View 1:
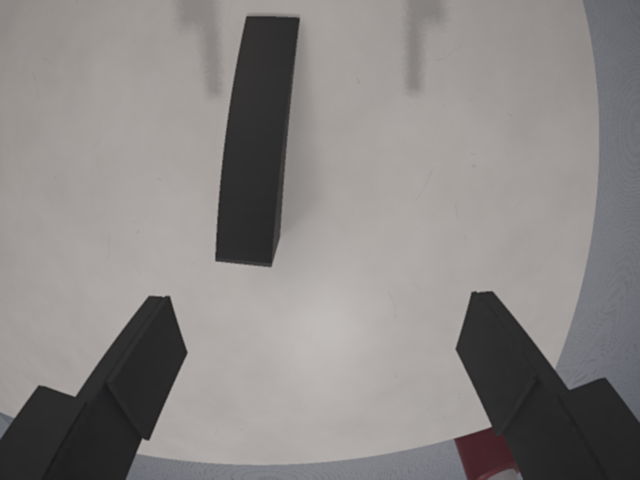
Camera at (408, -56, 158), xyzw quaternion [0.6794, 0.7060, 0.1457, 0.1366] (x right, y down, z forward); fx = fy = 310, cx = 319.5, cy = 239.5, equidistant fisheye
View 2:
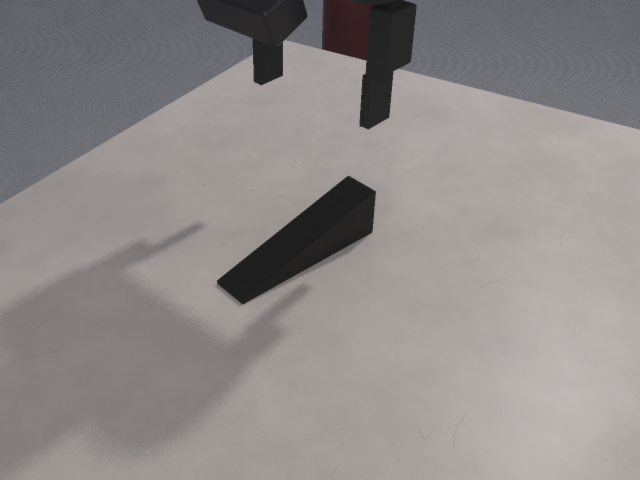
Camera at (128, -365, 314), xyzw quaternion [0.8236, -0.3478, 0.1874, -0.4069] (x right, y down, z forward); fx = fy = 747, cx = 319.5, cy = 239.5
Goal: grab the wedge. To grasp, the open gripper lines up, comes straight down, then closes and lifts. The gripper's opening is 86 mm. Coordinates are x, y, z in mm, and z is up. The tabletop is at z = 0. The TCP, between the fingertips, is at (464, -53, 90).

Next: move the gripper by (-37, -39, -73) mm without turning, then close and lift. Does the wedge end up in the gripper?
Yes

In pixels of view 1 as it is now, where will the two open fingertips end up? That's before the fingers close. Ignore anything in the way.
(158, 163) and (331, 153)

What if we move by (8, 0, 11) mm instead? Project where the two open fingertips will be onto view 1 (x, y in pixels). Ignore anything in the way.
(173, 369) and (468, 365)

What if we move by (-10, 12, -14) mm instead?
(224, 277) and (483, 271)
